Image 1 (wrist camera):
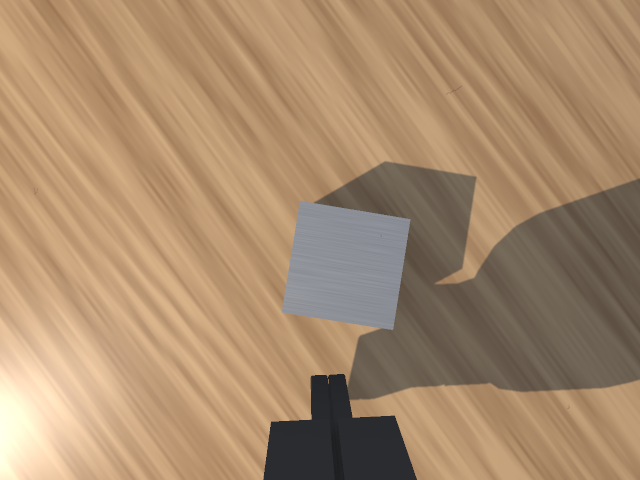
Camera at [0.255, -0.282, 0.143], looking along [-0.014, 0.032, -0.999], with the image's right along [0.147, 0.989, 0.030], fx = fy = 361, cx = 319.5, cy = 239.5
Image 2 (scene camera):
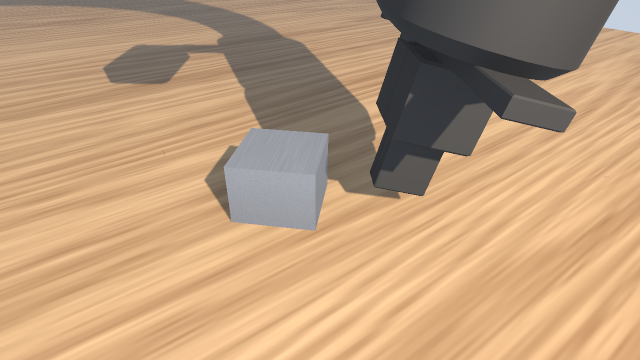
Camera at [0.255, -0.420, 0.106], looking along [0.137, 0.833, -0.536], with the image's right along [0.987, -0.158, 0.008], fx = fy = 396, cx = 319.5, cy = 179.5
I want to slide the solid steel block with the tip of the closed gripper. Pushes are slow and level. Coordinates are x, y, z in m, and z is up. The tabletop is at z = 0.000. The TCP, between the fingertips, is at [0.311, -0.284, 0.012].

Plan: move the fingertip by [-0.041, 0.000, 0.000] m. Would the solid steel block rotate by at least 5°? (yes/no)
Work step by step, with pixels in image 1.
The push goes from [328, 401] to [312, 287].
In image 1, it goes mostly up.
The center of mass is at [342, 263].
The push's line passes left of the center of mass.
Pushing up, left of the center of mass, turns it clockwise.
Answer: yes

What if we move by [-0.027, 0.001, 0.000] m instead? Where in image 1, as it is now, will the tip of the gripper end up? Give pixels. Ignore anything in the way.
[320, 326]
